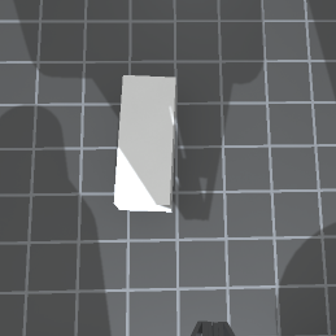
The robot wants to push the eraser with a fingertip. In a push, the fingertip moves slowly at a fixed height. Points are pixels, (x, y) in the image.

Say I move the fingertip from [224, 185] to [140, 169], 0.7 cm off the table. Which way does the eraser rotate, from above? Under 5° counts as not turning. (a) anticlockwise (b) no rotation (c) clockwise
c

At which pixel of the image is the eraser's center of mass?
[147, 144]

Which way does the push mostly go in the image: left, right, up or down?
left
